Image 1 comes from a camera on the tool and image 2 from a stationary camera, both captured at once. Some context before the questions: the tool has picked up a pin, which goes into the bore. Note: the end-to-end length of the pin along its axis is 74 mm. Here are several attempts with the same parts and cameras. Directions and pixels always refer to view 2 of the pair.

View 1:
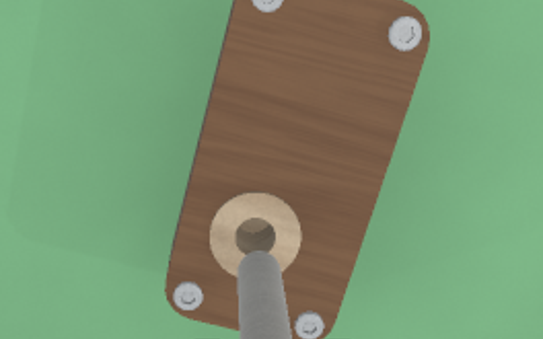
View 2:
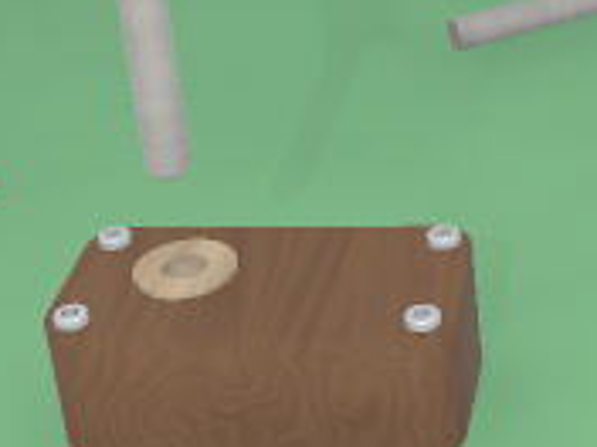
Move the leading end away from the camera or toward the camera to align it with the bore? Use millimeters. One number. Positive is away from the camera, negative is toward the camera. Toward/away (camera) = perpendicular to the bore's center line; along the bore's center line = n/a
0.0
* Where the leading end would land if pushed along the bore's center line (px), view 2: (185, 265)

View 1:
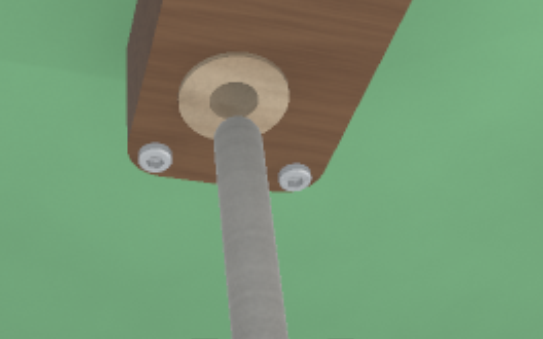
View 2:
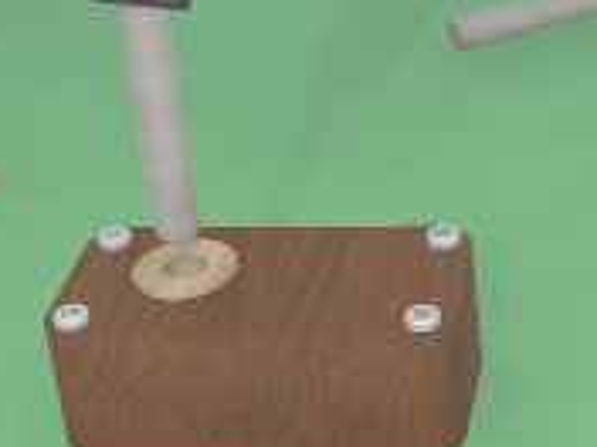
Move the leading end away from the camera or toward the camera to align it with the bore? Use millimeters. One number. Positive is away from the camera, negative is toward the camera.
0.0
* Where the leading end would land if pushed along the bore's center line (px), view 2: (184, 266)

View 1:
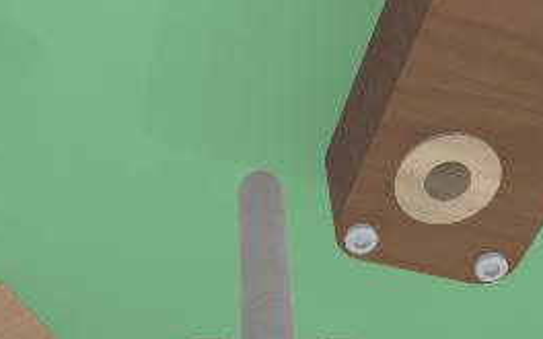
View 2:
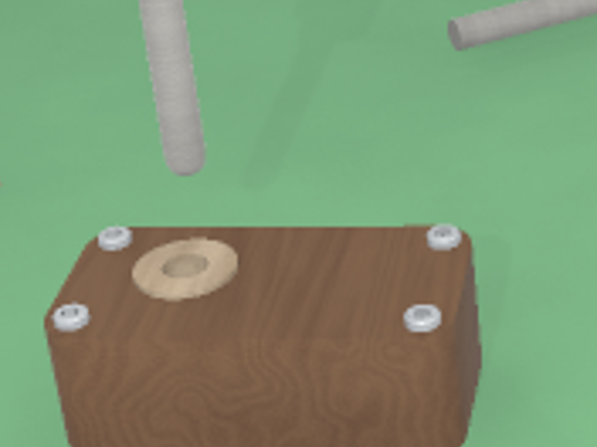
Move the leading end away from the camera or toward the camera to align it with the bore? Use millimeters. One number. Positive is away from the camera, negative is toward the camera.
-34.2
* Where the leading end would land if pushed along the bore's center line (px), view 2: (188, 178)

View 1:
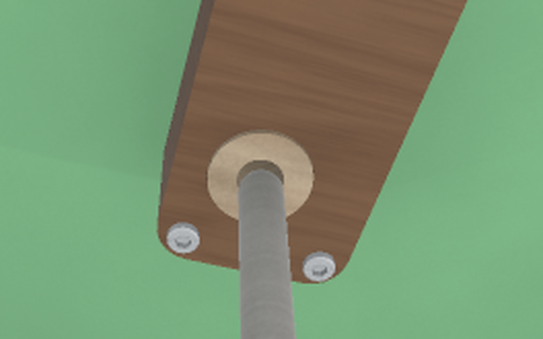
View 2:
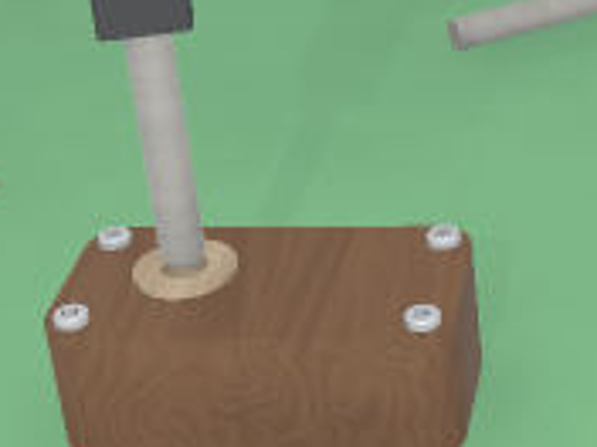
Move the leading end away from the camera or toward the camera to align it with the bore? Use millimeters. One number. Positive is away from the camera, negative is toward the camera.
0.0
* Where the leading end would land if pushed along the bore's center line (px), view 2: (185, 266)

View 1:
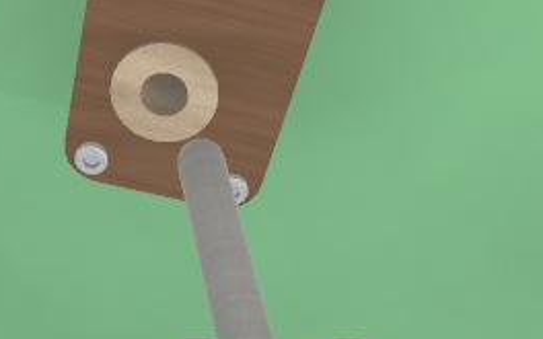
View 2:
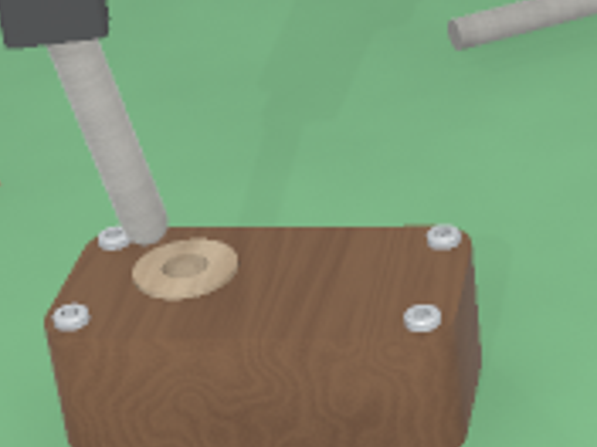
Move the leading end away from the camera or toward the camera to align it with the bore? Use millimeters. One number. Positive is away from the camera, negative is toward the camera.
+5.6
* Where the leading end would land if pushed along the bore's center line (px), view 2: (159, 286)
